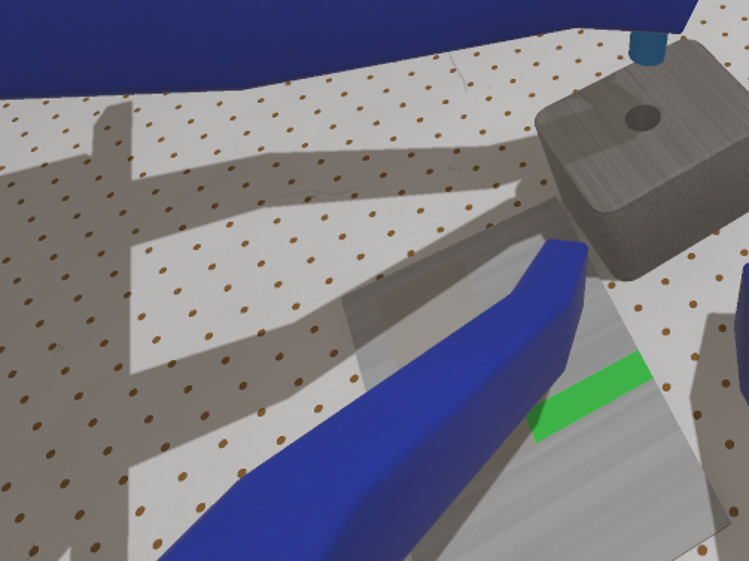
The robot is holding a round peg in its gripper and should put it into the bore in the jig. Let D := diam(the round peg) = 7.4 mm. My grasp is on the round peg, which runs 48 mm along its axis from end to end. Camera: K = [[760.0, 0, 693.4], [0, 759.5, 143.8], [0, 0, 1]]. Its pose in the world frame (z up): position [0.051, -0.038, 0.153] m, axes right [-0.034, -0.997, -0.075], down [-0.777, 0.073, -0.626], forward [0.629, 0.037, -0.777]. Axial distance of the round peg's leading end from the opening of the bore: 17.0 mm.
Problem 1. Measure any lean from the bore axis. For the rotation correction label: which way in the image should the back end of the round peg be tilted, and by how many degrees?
Left, 12.5°
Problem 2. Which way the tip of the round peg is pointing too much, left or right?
It points too much to the left.
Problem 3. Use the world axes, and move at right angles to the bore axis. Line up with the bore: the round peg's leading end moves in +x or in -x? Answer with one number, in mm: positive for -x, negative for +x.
1.5
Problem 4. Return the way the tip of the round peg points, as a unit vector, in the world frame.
[-0.09, 0.21, -0.97]
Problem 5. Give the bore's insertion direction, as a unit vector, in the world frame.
[0.00, 0.00, -1.00]
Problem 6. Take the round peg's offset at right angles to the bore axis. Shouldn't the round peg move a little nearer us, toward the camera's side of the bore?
Yes
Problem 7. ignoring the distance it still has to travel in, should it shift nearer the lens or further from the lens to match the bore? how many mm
nearer the lens, 1.1 mm
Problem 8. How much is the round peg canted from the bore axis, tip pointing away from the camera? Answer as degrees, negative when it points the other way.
-3.5
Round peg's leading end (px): x=646, y=54
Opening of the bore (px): x=642, y=116
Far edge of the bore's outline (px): x=640, y=103
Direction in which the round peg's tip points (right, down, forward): [-0.13, 0.69, 0.71]
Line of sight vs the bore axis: 41.7°
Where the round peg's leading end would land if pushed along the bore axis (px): x=656, y=110
